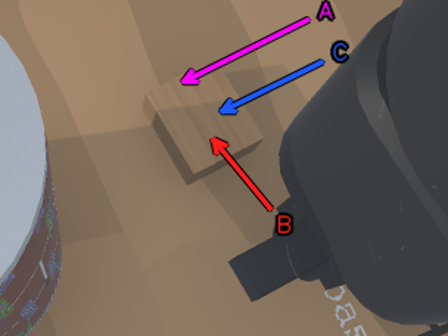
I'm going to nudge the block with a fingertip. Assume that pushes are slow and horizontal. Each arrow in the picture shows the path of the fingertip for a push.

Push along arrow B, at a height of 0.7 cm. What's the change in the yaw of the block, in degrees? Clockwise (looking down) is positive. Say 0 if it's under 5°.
0
